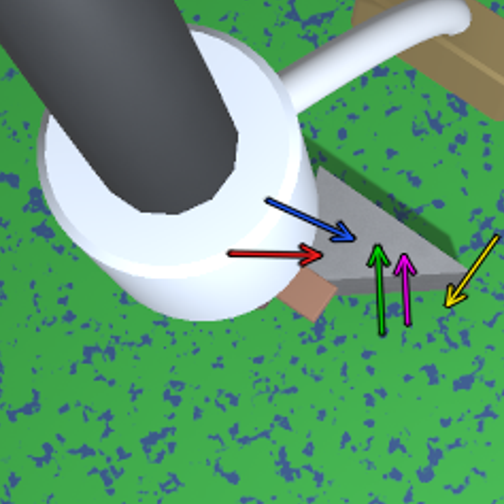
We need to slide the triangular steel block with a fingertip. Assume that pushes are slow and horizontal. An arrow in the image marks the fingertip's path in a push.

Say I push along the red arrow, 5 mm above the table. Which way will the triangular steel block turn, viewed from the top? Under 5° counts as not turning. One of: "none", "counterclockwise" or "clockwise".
none
